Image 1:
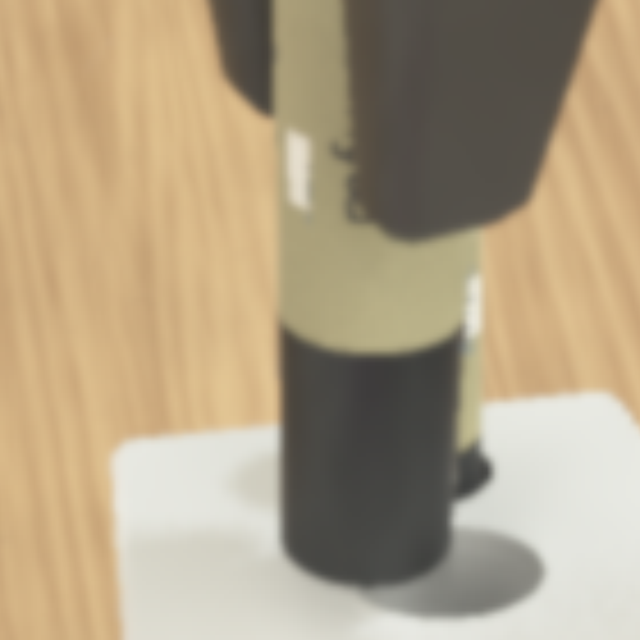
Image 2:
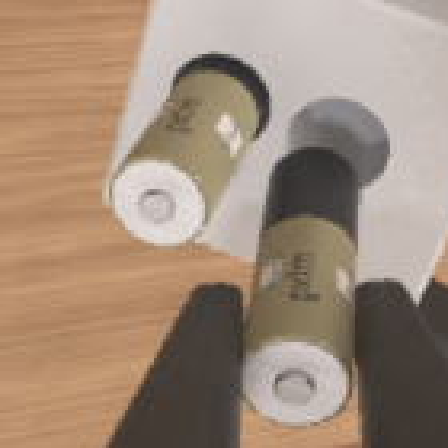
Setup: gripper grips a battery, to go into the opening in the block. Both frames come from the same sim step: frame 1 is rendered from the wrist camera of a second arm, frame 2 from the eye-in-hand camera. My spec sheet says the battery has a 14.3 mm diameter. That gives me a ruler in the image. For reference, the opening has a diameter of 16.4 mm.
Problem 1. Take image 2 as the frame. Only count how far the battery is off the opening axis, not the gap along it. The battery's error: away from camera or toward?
Away from the camera.
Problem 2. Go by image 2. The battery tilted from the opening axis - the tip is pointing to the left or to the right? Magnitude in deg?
8° left
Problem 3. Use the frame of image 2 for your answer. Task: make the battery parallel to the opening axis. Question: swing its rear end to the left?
yes
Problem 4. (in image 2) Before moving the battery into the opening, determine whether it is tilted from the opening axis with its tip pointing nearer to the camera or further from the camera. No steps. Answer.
further
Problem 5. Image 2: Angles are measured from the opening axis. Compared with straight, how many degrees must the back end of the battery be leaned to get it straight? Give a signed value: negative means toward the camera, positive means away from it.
+3°
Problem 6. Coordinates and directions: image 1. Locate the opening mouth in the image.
(446, 570)
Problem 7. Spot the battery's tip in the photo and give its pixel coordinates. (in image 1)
(365, 540)
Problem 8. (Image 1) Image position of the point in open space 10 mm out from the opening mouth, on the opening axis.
(444, 461)
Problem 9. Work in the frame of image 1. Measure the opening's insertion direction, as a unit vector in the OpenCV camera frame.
[0.06, 0.86, 0.51]
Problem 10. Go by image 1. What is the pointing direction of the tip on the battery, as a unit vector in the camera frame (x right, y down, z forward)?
[0.00, 0.79, 0.62]
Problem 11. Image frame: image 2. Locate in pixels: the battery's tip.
(313, 186)
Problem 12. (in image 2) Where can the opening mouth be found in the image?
(337, 146)
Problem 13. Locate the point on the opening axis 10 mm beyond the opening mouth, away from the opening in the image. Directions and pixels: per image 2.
(325, 176)
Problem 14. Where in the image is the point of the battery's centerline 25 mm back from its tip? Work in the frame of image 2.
(305, 273)
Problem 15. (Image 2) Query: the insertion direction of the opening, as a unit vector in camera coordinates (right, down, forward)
[0.26, -0.52, 0.81]
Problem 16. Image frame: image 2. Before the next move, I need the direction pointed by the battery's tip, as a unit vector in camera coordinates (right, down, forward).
[0.12, -0.53, 0.84]
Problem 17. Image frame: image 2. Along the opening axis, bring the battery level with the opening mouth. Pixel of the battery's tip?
(317, 177)
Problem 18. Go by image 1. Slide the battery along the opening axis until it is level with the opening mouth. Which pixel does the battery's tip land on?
(366, 572)
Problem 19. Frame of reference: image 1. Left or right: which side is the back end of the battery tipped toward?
Right
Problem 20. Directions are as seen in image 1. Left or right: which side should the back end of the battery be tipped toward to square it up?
Left
